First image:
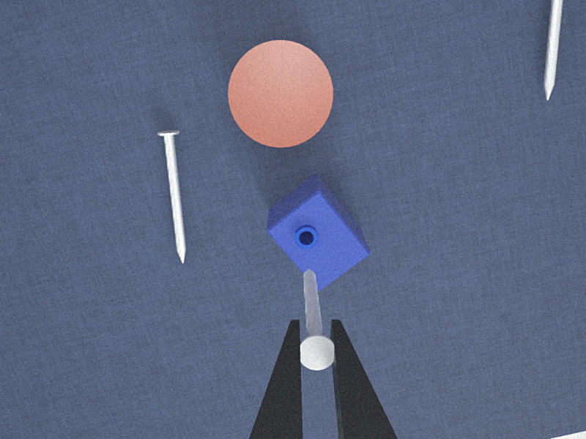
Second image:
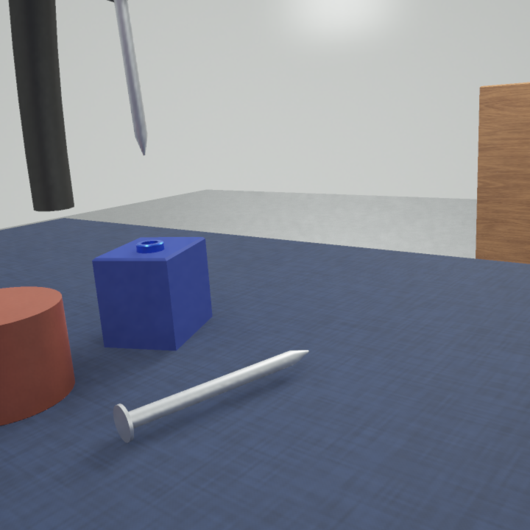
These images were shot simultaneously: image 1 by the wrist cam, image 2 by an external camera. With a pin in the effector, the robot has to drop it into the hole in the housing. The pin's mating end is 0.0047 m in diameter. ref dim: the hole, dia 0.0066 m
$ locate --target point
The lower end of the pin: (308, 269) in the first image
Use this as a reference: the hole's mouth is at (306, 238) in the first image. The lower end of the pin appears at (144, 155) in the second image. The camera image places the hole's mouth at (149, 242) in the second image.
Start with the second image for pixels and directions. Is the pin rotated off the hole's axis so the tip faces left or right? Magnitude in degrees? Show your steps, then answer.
Tip at (144, 155)
30 mm back along its center line: (131, 69)
If it were straight, that would be at (134, 69)
The difference has a component of 3.3 px left
At about 2.9 px/mm, that's 3.3 / 2.9 = 1.1 mm
Its back end leans asin(1.1 / 30) = 2° that way, so its tip points right
Final answer: Right, 2 degrees
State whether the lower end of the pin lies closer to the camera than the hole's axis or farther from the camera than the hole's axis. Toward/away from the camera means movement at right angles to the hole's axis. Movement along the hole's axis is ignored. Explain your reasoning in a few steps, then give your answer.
The second image: tip at (144, 155), hole at (149, 242)
The first image: tip at (308, 269), hole at (306, 238)
Let g be the gap along the axis, d the offset away from the second image's camera, and s the offset to the right in the second image
s ≈ 1.6 mm
In the second image it looks 31.7 mm out along the axis: 0.98 g + 0.19 d = 31.7
In the first image it looks -0.1 mm across the axis (right is positive): 0.88 d - 0.48 s = -0.1
Solving: g = 32.2 mm, d = 0.8 mm
Final answer: Farther
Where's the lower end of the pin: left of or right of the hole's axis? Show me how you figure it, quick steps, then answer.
Tip at (144, 155), hole at (149, 242)
Gap along the axis ≈ 32.2 mm
Pushed straight in, it lands at (154, 241)
Its miss has a component of 4.4 px right
Scale that way ≈ 2.7 px/mm
Offset = 4.4 / 2.7 = 1.6 mm
Final answer: Right
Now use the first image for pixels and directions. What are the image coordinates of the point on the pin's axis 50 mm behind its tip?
(314, 326)
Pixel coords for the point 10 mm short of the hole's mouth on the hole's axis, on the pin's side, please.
(307, 245)
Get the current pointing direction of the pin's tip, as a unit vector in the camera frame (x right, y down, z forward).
[0.00, -0.26, 0.97]
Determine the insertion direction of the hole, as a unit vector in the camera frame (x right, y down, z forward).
[0.00, -0.30, 0.95]
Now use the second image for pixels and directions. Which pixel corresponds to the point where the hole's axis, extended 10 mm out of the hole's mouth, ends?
(146, 216)
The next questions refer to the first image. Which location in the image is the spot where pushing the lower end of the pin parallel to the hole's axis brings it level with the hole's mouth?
(306, 242)
